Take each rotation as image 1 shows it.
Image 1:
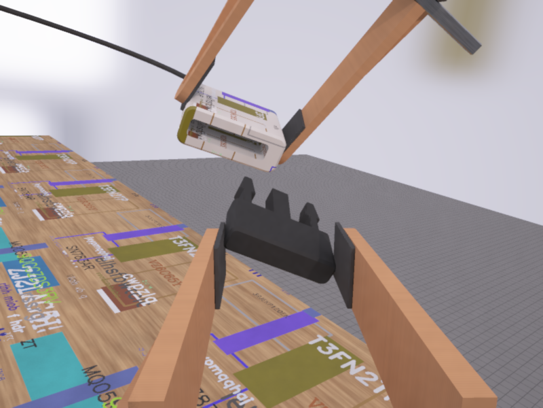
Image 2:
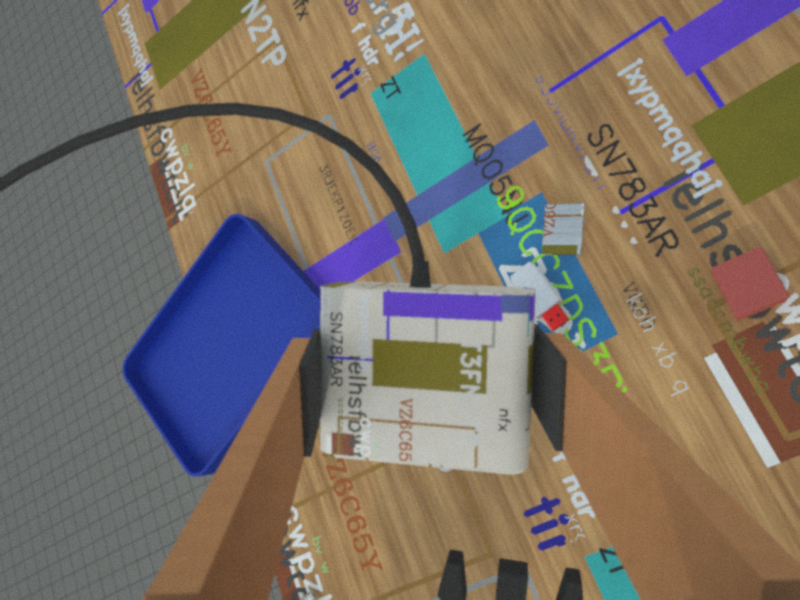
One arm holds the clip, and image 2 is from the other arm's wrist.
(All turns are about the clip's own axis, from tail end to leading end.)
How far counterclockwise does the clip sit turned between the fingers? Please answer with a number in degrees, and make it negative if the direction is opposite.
-25
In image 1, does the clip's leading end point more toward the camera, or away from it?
Away
